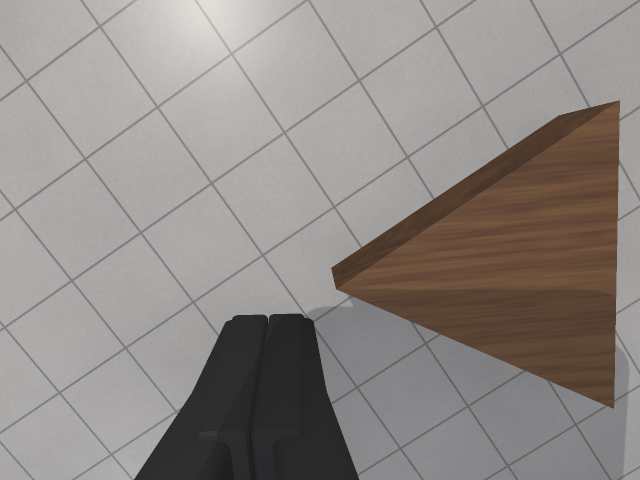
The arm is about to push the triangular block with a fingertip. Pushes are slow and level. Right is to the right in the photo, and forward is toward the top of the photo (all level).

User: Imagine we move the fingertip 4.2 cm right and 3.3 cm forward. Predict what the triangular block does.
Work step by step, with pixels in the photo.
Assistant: The push goes from [271, 357] to [457, 213].
In the photo, it goes mostly right.
The center of mass is at [501, 262]. Projected to the push's height, it's at [497, 260].
The push's line passes above the center of mass.
Pushing right, above the center of mass, turns it clockwise.
Answer: It slides, and turns clockwise by about 55° (seen from above).

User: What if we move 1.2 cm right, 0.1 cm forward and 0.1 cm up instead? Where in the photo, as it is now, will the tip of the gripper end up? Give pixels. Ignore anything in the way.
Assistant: [324, 352]
